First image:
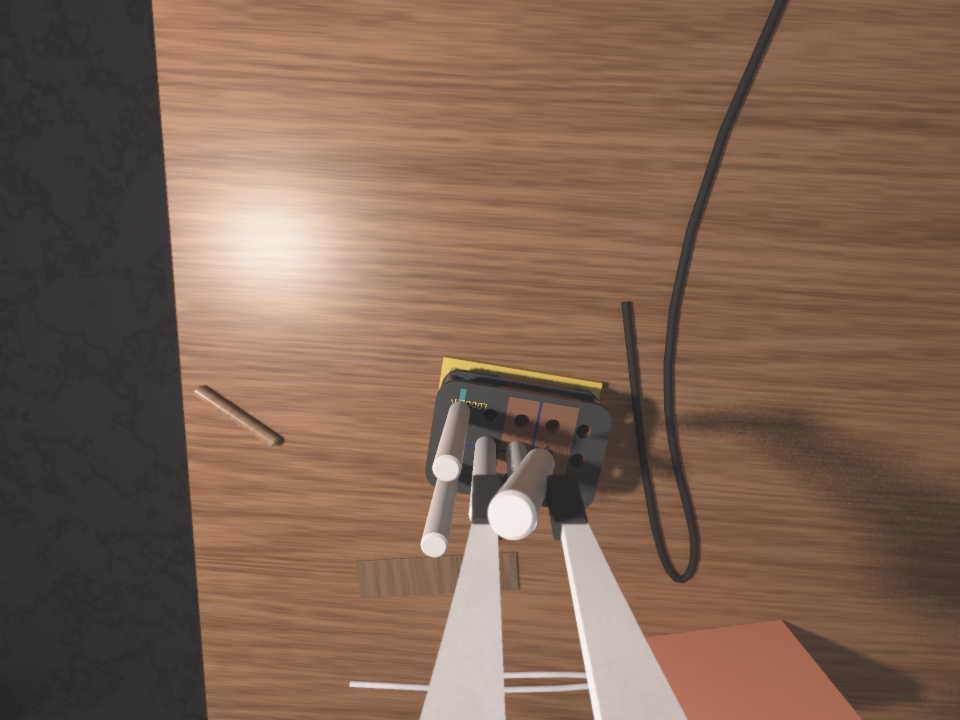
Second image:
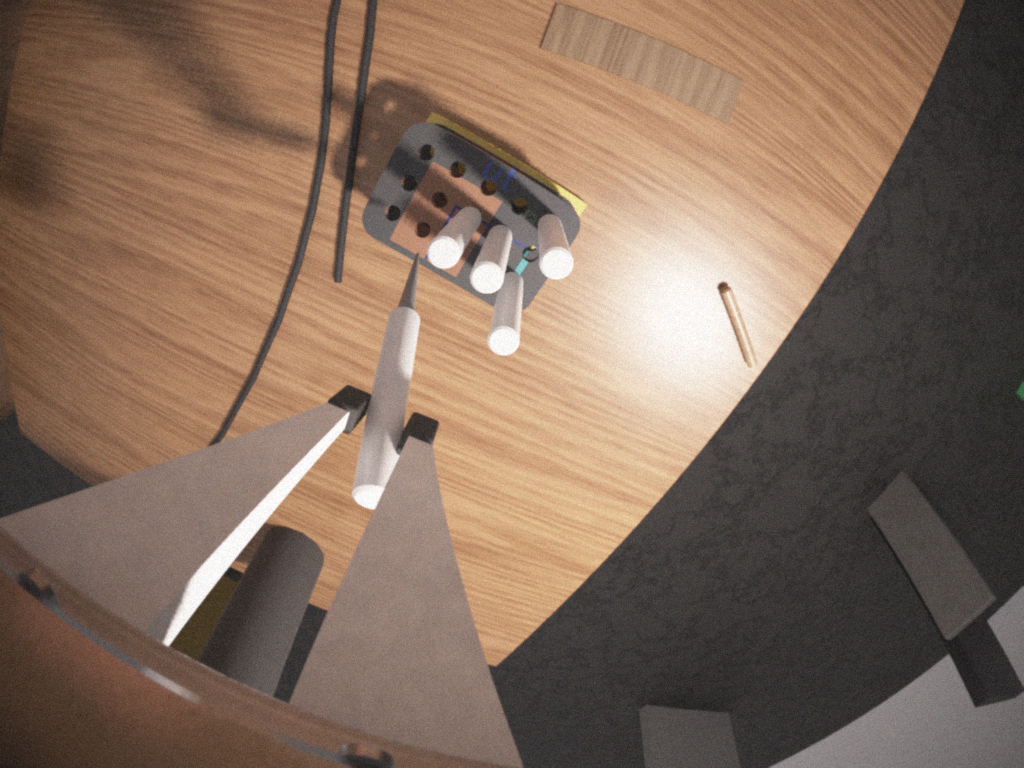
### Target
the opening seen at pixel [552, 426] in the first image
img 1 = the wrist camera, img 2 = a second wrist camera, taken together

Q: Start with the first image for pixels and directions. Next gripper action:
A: Tilt the held pipette's tail end 6° right and 17° to the far side, pivoting on its leading end. Shift the held pipette 0.006 m right and 0.004 m to the far side. Then push it straight in.
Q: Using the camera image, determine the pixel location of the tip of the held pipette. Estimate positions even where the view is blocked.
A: [548, 447]
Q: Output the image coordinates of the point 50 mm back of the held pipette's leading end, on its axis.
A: [538, 464]
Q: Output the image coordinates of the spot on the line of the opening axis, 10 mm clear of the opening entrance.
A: [555, 432]
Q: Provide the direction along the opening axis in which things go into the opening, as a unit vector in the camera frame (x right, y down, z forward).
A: [0.03, -0.21, 0.98]
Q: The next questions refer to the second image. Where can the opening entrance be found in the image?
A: [422, 229]
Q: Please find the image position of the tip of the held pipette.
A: [417, 253]
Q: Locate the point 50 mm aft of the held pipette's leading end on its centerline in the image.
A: [402, 326]
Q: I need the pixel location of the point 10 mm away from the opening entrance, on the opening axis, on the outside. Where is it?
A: [417, 233]
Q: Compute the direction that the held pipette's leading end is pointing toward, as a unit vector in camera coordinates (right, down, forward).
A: [-0.04, -0.72, 0.69]
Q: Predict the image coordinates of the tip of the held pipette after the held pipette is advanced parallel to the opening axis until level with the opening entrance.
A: [433, 237]
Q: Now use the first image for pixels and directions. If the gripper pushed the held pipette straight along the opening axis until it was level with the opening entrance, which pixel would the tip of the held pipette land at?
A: [540, 423]
